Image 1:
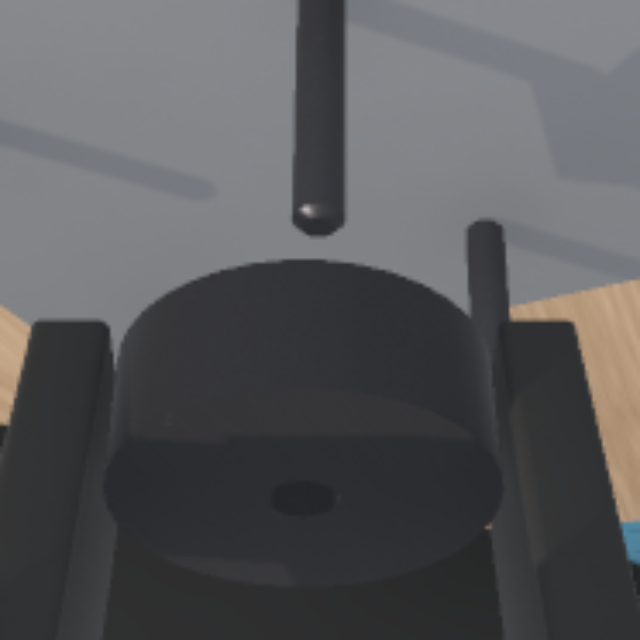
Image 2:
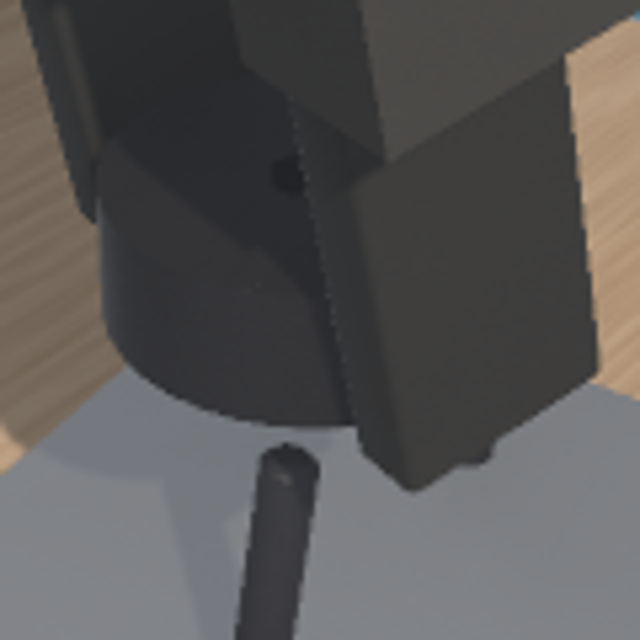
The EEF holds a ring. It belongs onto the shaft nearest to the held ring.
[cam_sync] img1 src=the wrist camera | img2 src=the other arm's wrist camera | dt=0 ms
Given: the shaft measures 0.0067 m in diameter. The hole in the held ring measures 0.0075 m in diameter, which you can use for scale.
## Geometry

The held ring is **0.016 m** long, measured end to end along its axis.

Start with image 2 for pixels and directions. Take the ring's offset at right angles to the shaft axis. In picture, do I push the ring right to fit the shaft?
Yes

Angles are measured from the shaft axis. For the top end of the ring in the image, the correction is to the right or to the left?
right

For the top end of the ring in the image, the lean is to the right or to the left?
left

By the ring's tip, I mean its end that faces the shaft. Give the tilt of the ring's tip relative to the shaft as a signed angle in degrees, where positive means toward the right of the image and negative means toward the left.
+6°

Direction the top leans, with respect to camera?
Toward the camera.

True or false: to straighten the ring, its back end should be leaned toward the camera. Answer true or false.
false

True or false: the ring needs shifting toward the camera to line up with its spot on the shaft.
False

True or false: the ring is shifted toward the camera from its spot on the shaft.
True
